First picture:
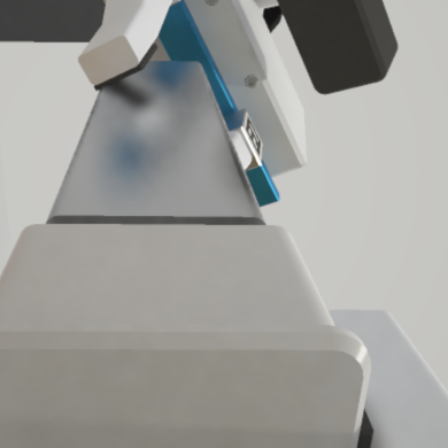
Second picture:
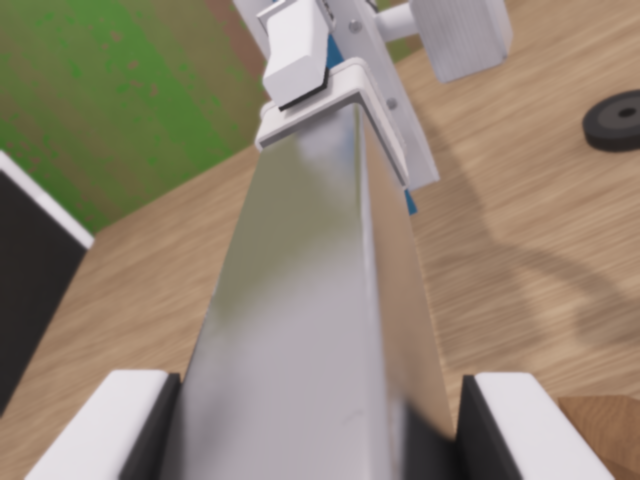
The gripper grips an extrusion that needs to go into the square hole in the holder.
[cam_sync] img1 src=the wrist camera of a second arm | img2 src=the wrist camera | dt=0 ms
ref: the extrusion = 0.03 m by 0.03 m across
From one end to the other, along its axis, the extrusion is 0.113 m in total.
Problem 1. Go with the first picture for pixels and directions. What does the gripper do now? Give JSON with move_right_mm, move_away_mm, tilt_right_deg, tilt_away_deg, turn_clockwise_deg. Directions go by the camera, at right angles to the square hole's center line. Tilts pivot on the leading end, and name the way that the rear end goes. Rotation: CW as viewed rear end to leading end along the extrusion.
{"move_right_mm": 0.0, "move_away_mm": -0.1, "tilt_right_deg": 0, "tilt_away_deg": 0, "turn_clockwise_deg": 0}
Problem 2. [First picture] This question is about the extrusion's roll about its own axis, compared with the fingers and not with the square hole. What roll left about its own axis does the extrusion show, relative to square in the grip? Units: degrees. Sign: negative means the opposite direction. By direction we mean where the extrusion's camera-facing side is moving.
-29
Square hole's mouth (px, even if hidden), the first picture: [155, 337]
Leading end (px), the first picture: [155, 311]
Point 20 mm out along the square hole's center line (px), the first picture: [154, 260]
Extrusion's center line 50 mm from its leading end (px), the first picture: [155, 179]
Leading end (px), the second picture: [333, 173]
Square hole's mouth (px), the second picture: [333, 164]
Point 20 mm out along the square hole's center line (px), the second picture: [332, 199]
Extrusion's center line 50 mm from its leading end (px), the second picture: [328, 292]
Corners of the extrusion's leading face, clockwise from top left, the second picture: [257, 151], [358, 99], [406, 194], [311, 235]
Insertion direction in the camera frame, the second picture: [0.04, -0.56, 0.83]
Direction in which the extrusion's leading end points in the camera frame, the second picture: [0.04, -0.56, 0.83]
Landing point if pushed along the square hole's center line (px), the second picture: [333, 164]
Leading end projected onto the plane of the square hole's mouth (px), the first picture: [155, 337]
